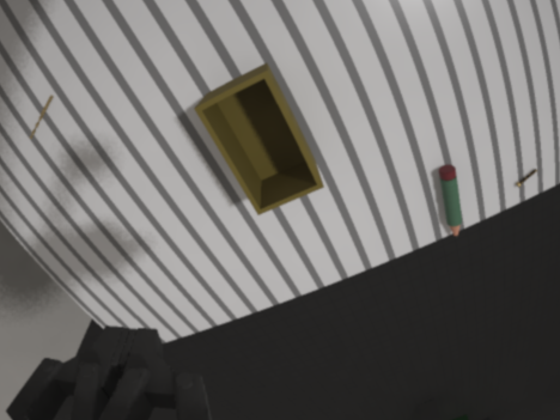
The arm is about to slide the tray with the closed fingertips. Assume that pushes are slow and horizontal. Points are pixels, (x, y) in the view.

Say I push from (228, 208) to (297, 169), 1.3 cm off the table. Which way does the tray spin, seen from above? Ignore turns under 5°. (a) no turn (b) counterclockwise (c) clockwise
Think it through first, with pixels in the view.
In the view, it goes mostly right.
The center of mass is at (262, 134).
The push's line passes below the center of mass.
Pushing right, below the center of mass, turns it counterclockwise.
Answer: b
